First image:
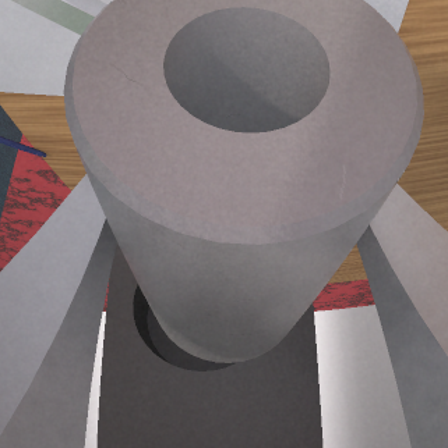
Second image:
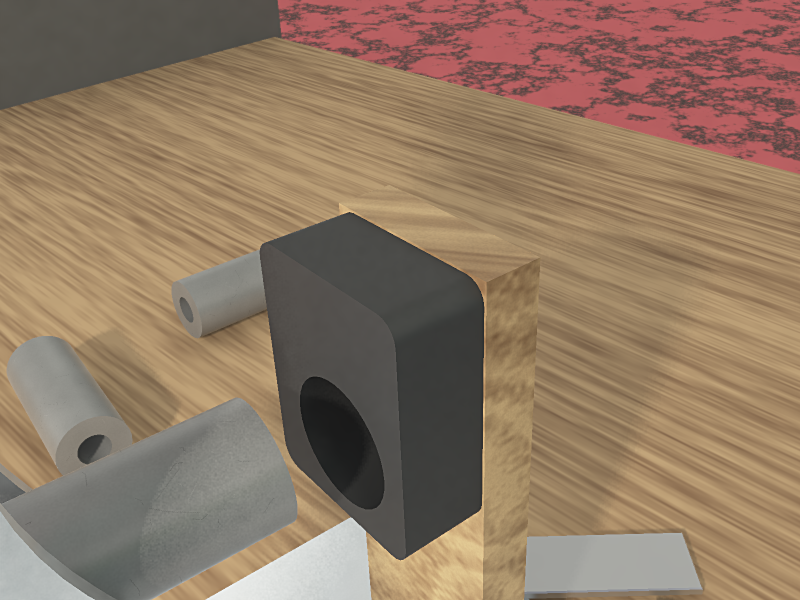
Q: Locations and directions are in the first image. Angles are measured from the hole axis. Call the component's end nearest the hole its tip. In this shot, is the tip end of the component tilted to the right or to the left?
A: It's tilted to the left.

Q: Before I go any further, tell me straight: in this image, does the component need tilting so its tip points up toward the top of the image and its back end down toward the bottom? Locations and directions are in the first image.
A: Yes

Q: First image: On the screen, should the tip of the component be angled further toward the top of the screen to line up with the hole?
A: Yes

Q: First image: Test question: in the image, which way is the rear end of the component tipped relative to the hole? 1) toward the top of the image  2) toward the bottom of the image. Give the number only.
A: 1

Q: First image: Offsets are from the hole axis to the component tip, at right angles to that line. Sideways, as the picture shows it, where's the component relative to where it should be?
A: Too far right

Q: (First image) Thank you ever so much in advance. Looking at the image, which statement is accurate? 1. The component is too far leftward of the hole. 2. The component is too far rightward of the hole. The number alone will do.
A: 2

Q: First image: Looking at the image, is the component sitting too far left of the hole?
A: No
